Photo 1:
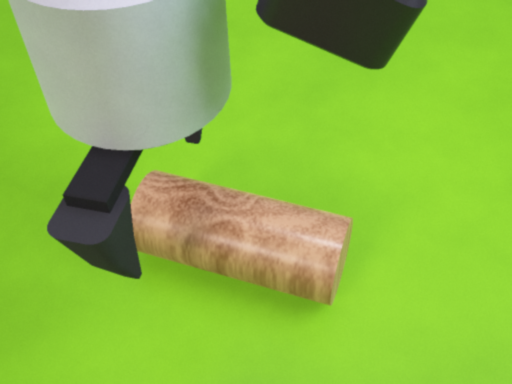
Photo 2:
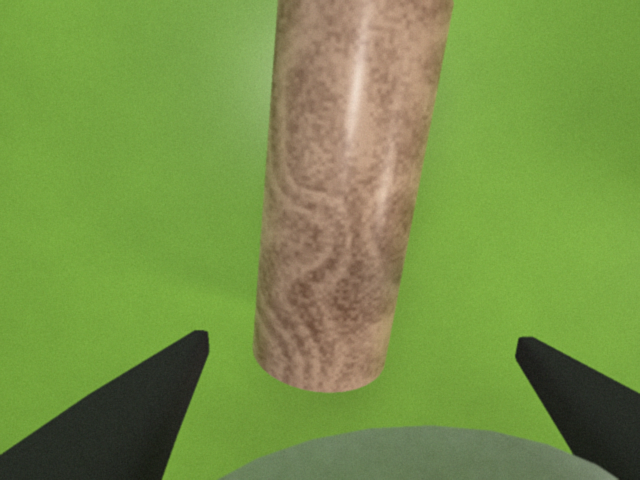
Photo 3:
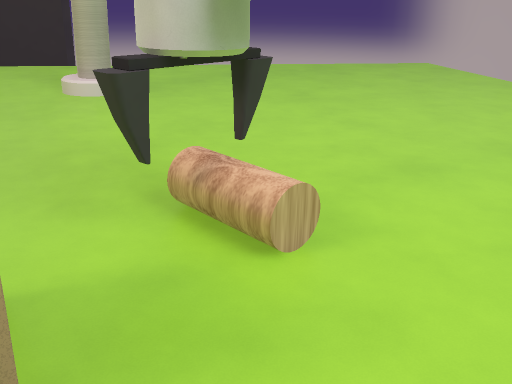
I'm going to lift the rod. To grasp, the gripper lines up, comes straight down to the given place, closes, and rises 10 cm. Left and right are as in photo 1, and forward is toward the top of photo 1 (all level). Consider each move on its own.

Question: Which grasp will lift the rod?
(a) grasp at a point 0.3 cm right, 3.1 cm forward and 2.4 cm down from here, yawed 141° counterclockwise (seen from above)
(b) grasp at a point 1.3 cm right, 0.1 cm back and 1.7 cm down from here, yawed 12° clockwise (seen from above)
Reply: (b)

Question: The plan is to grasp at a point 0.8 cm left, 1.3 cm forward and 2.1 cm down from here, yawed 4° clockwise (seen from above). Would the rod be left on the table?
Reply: No

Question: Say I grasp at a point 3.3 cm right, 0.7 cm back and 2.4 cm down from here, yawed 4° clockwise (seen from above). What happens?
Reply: It's held firmly, and lifts cleanly.

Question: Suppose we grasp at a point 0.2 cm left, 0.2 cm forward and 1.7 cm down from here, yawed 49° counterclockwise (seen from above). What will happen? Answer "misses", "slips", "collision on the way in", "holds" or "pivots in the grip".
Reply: slips

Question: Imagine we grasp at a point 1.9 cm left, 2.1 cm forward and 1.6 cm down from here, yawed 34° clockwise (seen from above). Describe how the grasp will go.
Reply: A finger catches its edge, and pushes it aside.

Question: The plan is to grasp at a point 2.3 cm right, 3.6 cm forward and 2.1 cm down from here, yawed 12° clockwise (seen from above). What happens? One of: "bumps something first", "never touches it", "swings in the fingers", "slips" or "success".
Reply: bumps something first
